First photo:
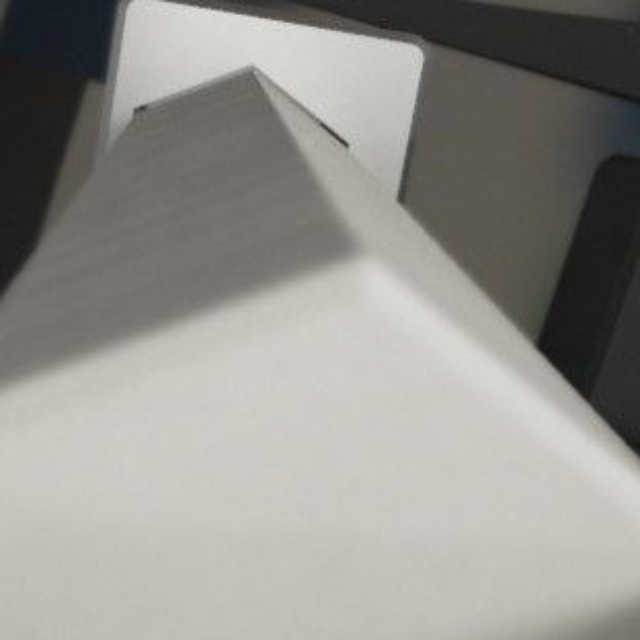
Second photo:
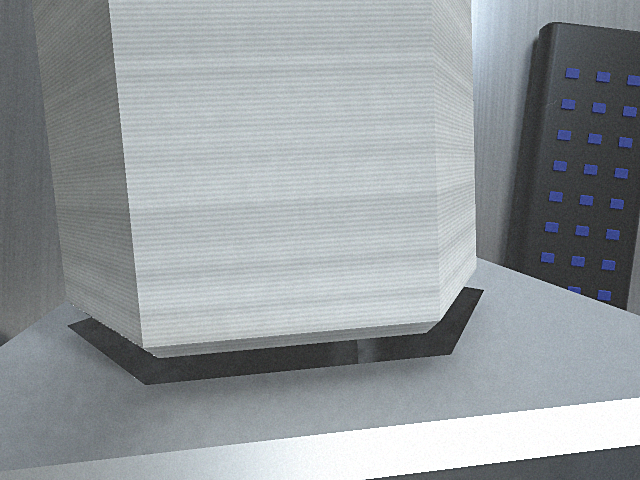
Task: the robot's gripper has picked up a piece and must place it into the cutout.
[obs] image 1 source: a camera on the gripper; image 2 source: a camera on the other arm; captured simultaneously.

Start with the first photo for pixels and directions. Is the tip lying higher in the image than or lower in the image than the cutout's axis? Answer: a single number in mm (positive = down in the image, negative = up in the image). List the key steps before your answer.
Tip at (231, 190), cutout at (231, 187)
Gap along the axis ≈ 1.2 mm
Pushed straight in, it lands at (231, 189)
Its miss has a component of 1.6 px down in the image
Scale that way ≈ 5.9 px/mm
Offset = 1.6 / 5.9 = 0.3 mm
Answer: 0.3
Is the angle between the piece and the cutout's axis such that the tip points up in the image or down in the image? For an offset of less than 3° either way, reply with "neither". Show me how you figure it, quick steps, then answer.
Tip at (231, 190)
50 mm back along its center line: (238, 255)
If it were straight, that would be at (238, 255)
The difference has a component of 0.1 px up in the image
At about 7.93 px/mm, that's 0.1 / 7.93 = 0.0 mm
Its rear end leans asin(0.0 / 50) = 0° that way
Answer: neither
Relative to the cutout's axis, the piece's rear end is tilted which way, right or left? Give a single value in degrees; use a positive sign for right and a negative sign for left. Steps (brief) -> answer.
Tip at (231, 190)
50 mm back along its center line: (238, 255)
If it were straight, that would be at (238, 255)
The difference has a component of 0.4 px left
At about 8.11 px/mm, that's 0.4 / 8.11 = 0.0 mm
Its rear end leans asin(0.0 / 50) = 0° that way
Answer: 0
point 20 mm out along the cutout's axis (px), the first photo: (234, 209)
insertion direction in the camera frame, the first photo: [-0.05, -0.17, 0.98]
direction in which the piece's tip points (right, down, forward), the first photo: [-0.04, -0.17, 0.98]
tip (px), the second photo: (281, 295)
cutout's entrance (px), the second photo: (285, 306)
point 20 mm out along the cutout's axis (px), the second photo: (272, 102)
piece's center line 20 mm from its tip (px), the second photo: (268, 90)
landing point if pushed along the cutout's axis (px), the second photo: (282, 307)
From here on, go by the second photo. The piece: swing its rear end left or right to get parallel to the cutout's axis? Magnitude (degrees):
0°
